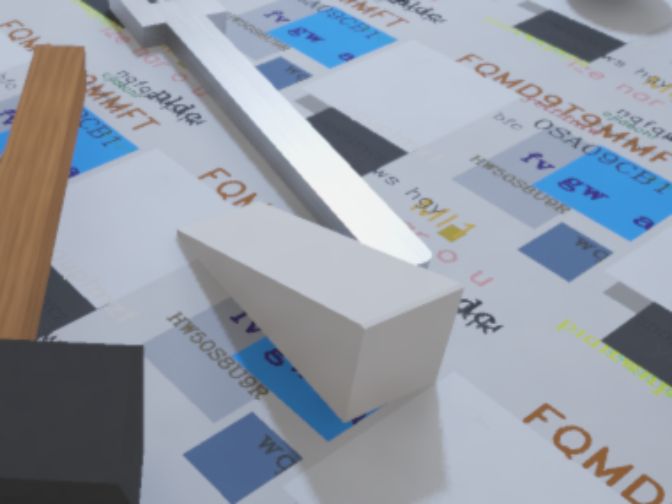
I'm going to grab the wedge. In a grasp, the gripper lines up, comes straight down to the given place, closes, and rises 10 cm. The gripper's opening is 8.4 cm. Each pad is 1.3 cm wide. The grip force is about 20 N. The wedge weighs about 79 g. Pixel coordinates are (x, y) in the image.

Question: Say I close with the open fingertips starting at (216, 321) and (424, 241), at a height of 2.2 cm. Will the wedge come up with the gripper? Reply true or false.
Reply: true
